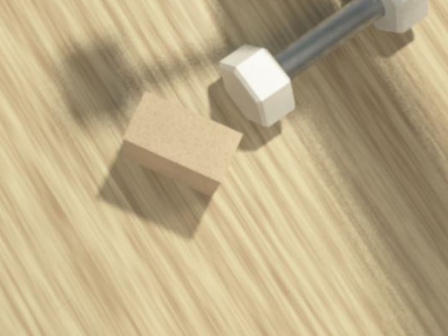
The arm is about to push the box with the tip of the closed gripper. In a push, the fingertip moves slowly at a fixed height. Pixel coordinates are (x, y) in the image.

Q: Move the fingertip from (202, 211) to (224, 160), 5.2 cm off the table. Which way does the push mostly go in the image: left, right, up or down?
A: up

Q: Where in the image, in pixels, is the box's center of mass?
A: (180, 146)

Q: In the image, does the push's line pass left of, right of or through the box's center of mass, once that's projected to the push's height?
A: Right of it

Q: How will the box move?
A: It slides, and turns counterclockwise by about 30° (seen from above).
